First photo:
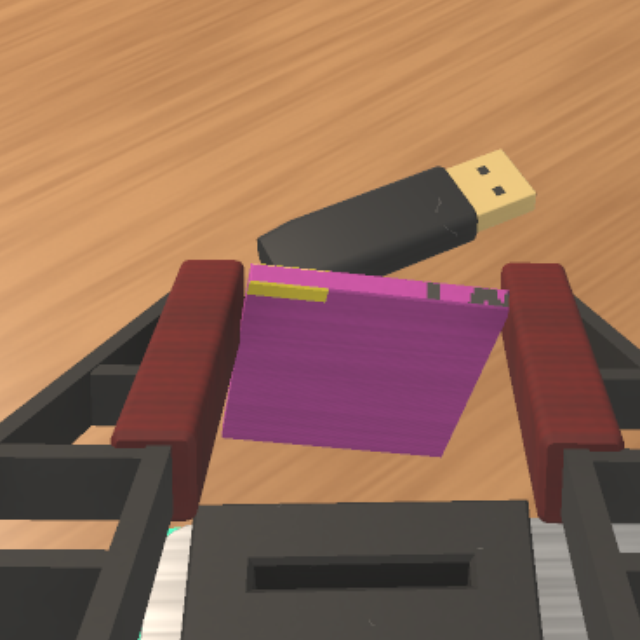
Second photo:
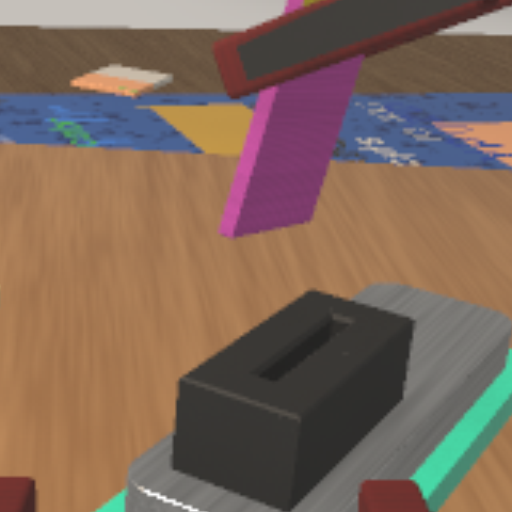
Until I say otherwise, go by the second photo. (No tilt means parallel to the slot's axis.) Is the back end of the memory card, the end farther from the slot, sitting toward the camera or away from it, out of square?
Away from it

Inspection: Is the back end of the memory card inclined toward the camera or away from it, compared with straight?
The back end is inclined 5° away from the camera.

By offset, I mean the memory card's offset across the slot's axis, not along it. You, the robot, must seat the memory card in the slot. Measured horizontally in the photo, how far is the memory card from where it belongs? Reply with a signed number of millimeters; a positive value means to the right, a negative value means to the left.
-7.2 mm

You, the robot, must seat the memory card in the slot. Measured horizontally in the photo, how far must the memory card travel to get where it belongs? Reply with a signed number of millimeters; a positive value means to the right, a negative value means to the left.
+7.2 mm

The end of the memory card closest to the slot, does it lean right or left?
It leans left.

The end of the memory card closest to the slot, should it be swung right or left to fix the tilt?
It should be swung right.
